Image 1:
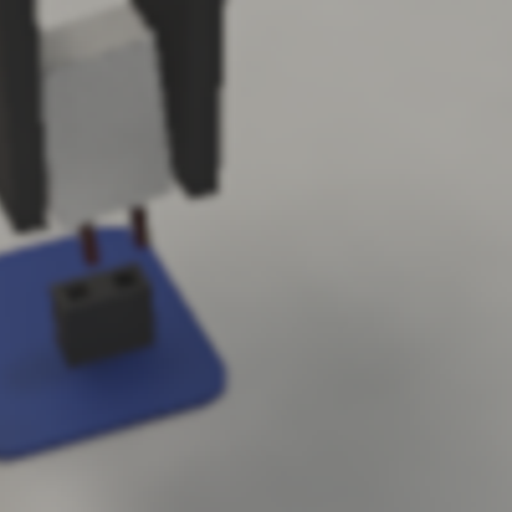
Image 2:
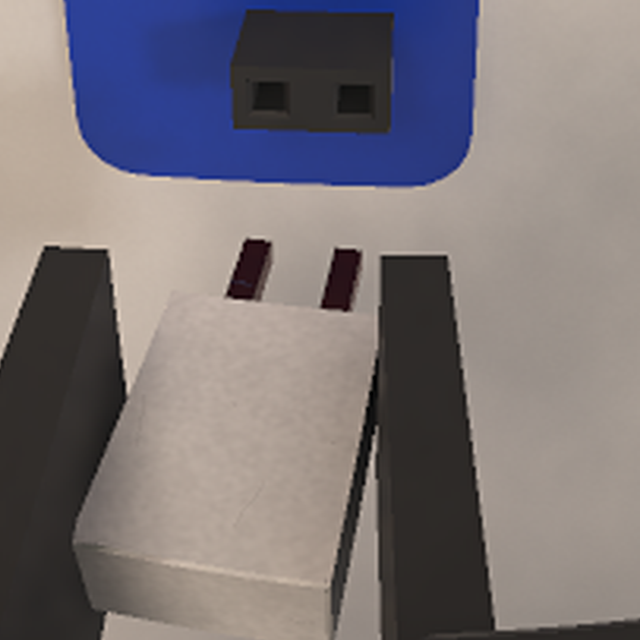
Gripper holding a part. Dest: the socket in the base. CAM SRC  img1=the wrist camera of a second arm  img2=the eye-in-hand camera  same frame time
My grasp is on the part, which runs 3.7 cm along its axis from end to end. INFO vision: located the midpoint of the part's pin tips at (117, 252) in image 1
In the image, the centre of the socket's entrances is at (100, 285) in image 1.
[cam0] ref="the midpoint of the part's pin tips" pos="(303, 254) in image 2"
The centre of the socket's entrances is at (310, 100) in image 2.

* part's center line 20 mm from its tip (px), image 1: (98, 143)
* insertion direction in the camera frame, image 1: [0.03, 0.64, 0.77]
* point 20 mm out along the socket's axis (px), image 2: (289, 228)
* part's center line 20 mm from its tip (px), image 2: (255, 421)
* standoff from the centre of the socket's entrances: 12.3 mm
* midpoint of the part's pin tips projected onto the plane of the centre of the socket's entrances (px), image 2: (314, 177)
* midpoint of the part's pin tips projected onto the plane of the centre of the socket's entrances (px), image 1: (121, 318)

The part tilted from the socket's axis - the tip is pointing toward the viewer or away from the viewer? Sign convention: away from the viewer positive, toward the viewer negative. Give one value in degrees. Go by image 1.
5

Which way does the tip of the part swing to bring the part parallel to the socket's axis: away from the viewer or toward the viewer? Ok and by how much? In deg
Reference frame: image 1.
5° toward

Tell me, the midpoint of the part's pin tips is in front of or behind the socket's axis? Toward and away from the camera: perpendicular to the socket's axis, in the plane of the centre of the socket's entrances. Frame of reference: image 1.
in front

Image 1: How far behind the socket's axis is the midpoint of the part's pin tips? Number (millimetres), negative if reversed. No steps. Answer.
-8.4

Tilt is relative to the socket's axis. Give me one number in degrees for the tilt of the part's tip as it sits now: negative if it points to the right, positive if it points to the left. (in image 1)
-4°

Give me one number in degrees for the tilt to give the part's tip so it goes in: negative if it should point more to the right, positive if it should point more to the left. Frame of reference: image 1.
+4°
